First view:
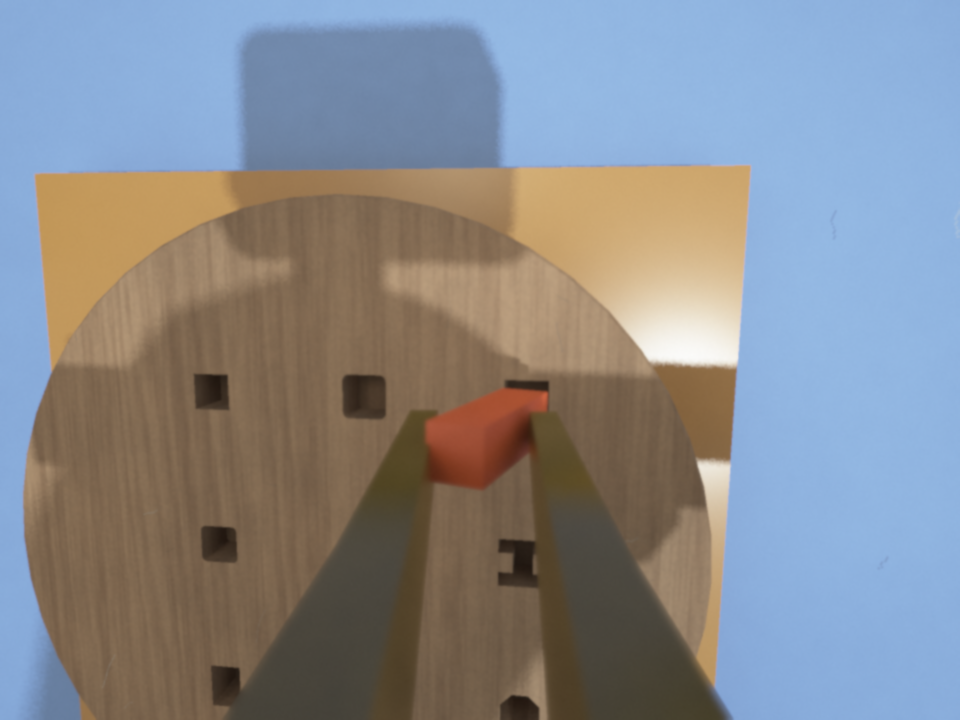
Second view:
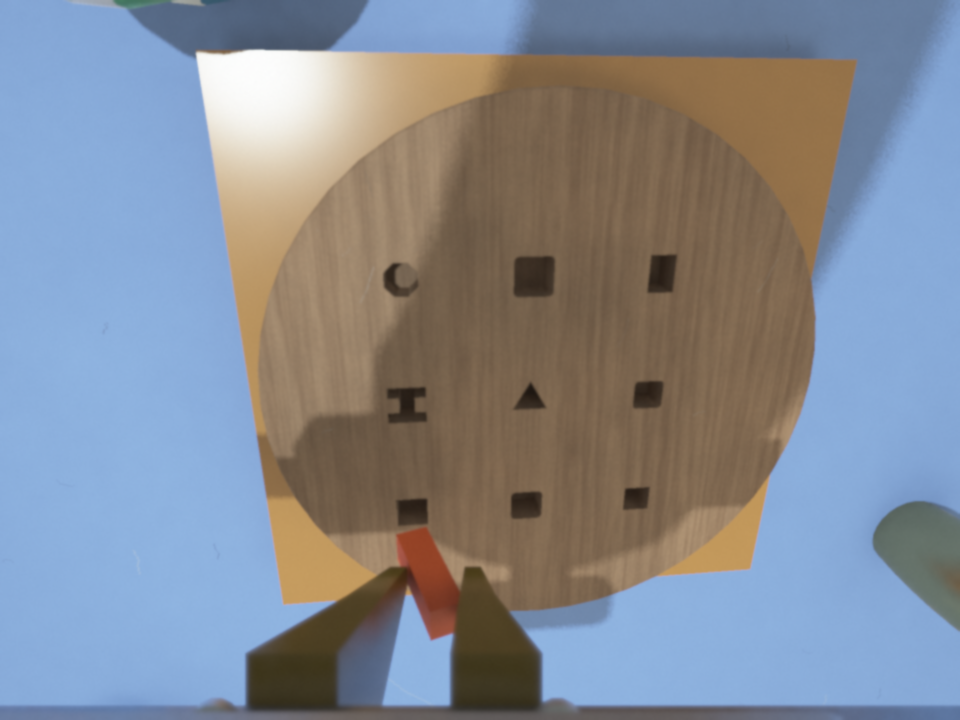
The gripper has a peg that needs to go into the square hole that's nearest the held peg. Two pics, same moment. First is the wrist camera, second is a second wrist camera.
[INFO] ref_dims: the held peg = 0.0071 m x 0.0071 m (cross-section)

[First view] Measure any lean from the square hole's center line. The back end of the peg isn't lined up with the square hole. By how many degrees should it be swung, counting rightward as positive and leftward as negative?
+17°
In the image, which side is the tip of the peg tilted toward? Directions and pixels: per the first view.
Right
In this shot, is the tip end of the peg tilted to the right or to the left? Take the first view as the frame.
It's tilted to the right.
